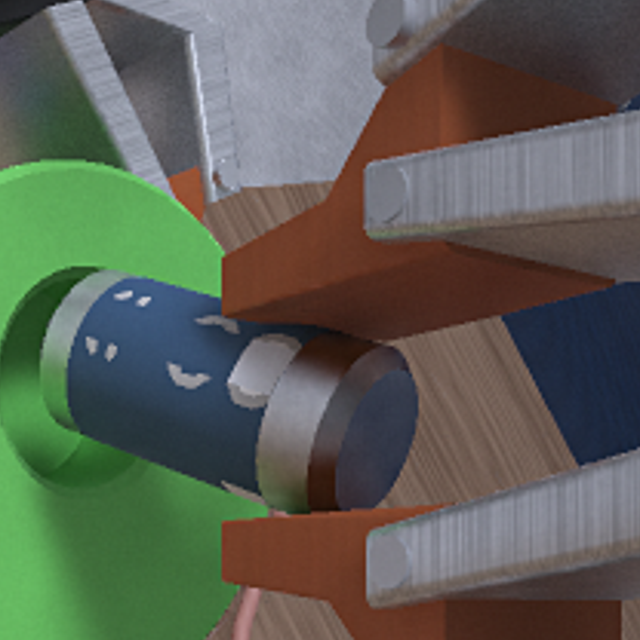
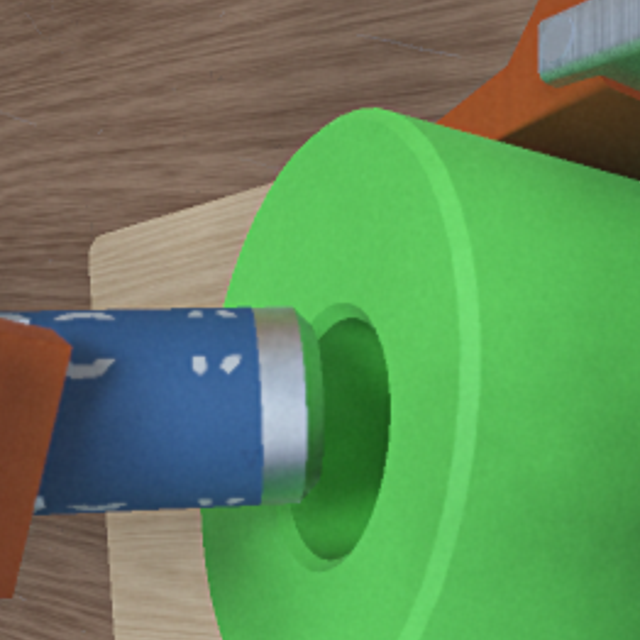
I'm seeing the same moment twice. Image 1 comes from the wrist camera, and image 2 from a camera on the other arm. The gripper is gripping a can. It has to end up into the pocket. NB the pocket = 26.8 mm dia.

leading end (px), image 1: (85, 348)
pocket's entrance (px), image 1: (90, 384)
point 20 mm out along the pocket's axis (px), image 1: (200, 382)
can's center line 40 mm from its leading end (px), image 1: (370, 442)
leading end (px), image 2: (313, 406)
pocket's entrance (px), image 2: (323, 439)
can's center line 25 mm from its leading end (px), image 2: (67, 413)
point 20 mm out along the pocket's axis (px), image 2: (148, 419)
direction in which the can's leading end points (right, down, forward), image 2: [0.99, -0.06, 0.13]
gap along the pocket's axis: 0.0040 m
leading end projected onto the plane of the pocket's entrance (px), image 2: (347, 410)
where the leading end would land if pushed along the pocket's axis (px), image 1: (64, 349)
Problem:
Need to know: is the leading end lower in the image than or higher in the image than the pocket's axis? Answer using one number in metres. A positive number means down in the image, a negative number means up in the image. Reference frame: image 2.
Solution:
-0.0034
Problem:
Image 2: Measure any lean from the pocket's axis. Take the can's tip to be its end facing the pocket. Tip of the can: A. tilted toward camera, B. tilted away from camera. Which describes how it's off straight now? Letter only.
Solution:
A
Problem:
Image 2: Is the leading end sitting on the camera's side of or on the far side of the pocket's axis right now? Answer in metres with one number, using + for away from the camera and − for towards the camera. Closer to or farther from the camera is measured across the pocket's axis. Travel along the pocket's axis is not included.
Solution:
-0.0049
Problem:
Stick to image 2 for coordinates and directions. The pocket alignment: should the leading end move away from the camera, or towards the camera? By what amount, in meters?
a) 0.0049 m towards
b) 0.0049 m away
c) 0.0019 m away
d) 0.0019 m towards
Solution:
b
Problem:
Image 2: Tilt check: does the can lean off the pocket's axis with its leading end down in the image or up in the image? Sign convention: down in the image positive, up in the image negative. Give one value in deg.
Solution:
-9
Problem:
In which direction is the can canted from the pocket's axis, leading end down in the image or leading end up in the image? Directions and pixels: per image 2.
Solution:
up
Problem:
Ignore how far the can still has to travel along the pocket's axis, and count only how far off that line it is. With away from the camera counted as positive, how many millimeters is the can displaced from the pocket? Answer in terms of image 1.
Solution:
-3.9 mm
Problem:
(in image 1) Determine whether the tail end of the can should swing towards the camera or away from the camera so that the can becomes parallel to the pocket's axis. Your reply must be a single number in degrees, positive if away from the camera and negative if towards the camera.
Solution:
-11
